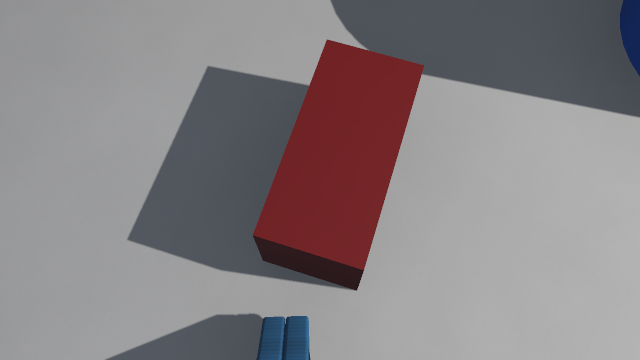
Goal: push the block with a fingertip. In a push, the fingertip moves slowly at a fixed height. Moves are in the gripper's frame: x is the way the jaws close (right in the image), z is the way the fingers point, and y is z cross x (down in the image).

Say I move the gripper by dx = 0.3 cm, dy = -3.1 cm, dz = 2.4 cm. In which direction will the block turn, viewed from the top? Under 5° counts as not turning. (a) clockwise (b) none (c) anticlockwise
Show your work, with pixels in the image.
The push goes from [286, 339] to [293, 222].
In the image, it goes mostly up.
The center of mass is at [341, 165]. Projected to the push's height, it's at [340, 175].
The push's line passes left of the center of mass.
Pushing up, left of the center of mass, turns it clockwise.
Answer: a
